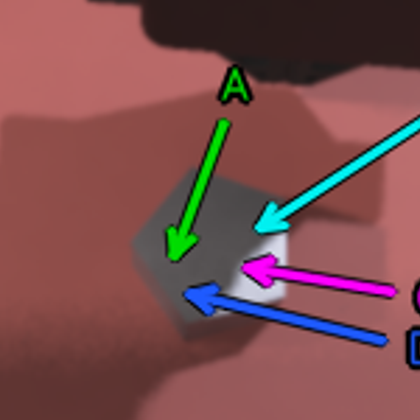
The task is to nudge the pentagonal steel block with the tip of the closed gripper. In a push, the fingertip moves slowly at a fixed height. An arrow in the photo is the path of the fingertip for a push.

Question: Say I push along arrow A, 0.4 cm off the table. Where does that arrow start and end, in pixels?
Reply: From (223, 123) to (174, 255)

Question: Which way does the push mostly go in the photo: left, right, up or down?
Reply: down

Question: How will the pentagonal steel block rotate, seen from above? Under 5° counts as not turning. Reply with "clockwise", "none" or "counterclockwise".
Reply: counterclockwise
